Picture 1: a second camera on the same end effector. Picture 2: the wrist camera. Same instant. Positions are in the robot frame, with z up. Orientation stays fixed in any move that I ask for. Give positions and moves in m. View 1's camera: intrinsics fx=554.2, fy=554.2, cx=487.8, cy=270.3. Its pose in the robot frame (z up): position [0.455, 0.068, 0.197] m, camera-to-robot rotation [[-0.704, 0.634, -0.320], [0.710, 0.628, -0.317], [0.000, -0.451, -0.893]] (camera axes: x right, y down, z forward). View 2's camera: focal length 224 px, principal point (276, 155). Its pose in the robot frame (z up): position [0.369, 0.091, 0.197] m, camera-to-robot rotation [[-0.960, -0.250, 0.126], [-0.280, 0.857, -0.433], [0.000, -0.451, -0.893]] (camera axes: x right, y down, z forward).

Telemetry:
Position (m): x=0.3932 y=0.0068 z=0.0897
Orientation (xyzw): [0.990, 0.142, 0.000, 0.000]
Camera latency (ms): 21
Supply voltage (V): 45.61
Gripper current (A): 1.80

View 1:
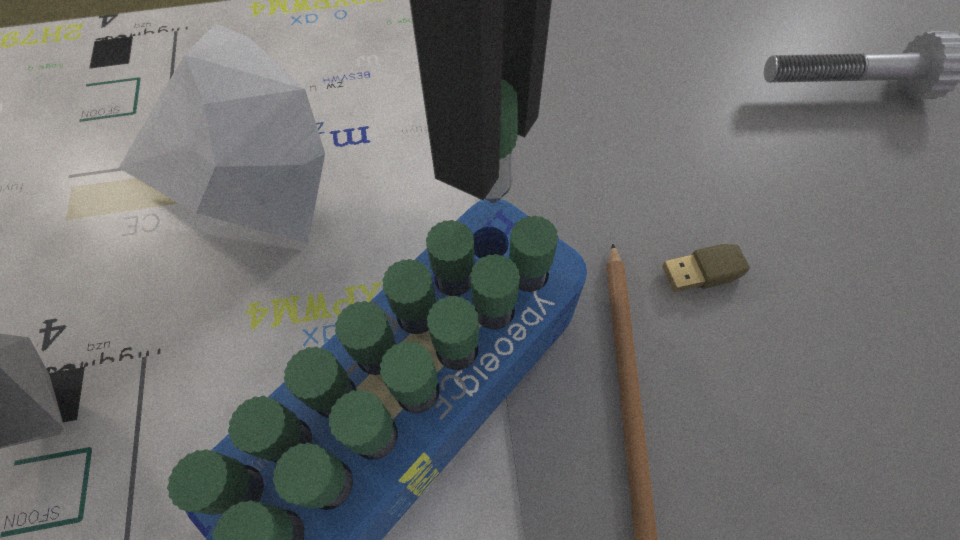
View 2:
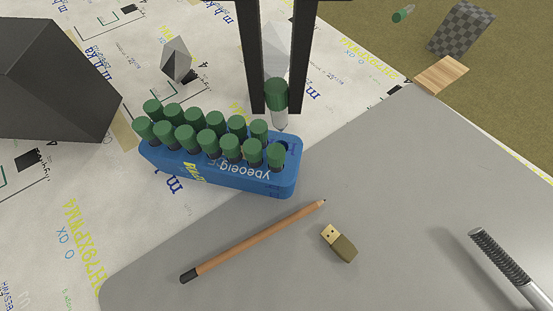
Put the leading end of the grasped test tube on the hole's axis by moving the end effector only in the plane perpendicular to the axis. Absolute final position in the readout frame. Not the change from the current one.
x=0.3935 y=0.0055 z=0.0897
